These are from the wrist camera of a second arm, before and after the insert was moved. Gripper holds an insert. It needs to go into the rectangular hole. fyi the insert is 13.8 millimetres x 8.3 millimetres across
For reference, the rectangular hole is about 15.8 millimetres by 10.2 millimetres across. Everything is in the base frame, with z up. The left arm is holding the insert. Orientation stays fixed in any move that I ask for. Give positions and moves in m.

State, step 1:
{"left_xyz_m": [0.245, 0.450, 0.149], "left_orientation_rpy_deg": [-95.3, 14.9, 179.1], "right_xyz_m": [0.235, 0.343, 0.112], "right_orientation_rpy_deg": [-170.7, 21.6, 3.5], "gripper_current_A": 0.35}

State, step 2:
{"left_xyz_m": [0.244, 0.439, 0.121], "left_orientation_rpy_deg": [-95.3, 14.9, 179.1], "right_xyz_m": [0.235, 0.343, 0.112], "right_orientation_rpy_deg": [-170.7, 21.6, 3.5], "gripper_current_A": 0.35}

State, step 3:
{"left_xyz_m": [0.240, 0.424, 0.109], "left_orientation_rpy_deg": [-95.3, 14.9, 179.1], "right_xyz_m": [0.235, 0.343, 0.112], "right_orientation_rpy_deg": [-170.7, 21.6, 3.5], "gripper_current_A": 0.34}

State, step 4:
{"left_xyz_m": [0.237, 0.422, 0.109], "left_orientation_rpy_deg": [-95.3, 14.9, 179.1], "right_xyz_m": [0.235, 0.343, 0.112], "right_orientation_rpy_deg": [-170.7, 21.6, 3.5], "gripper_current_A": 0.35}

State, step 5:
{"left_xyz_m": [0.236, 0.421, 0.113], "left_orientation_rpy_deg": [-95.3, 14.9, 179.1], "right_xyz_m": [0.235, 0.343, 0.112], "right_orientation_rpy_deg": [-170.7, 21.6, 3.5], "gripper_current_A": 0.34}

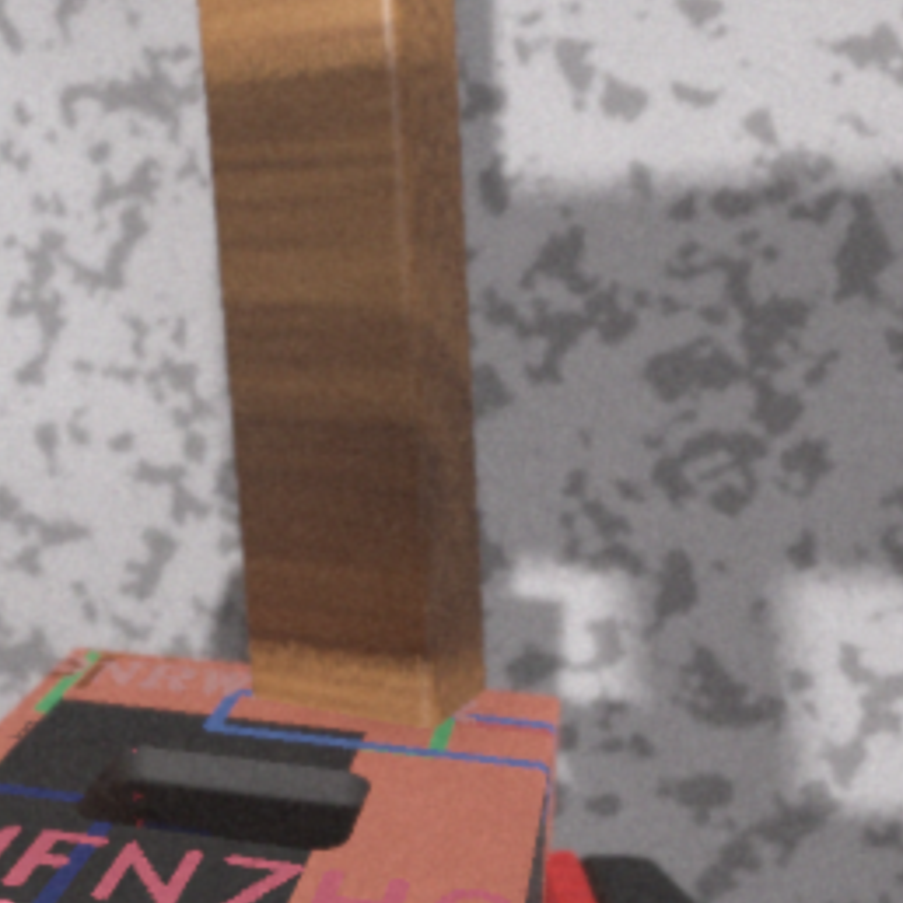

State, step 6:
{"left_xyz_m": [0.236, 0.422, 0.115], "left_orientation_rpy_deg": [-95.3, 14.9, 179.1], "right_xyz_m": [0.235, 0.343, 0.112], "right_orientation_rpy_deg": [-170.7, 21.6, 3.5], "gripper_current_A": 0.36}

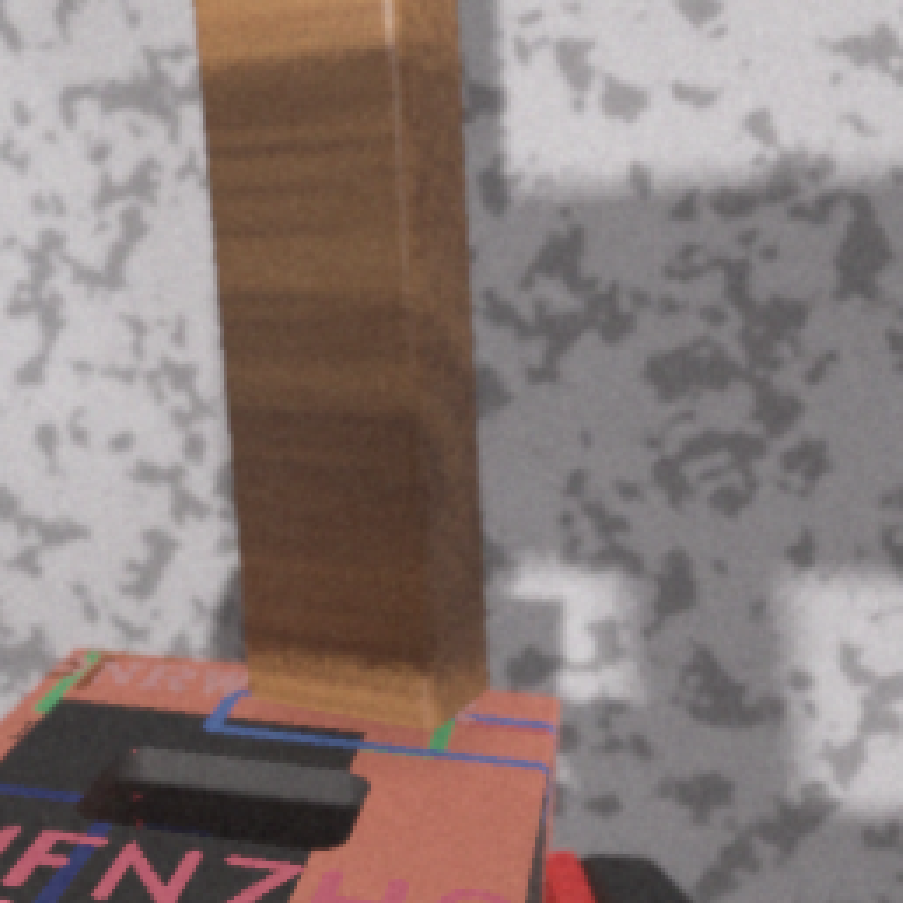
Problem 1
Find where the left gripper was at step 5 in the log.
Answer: [0.236, 0.421, 0.113]
